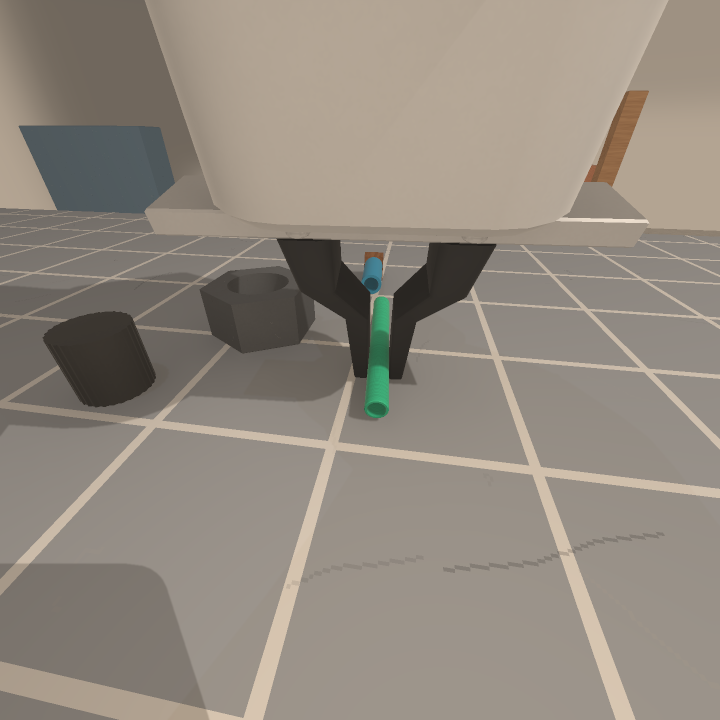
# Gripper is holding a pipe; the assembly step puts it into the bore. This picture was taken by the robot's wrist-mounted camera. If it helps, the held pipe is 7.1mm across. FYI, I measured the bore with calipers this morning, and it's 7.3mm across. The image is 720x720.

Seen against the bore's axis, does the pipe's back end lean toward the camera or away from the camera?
Away
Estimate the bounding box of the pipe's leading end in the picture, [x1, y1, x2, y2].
[373, 296, 389, 310]
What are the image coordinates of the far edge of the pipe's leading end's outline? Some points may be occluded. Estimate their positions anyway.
[380, 310]
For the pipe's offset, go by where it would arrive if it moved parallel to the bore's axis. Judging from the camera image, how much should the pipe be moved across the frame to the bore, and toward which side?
5.7 mm toward the left
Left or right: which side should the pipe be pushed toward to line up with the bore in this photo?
left
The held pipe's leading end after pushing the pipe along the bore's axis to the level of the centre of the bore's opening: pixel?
[382, 287]
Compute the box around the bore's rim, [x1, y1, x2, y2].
[364, 277, 378, 291]
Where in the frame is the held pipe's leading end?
[381, 303]
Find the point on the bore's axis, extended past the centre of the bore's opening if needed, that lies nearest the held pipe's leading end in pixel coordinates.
[369, 300]
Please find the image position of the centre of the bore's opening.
[371, 284]
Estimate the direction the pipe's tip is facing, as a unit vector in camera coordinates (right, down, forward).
[0.07, -0.58, 0.81]
